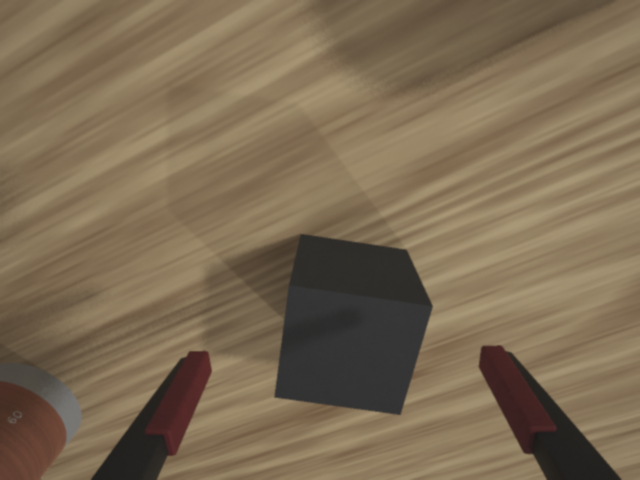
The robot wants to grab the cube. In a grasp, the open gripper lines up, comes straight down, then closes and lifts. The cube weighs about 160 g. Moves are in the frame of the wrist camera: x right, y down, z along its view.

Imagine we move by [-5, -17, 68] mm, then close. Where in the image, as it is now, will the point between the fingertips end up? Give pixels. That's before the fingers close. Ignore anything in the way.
[323, 276]

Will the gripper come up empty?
Yes
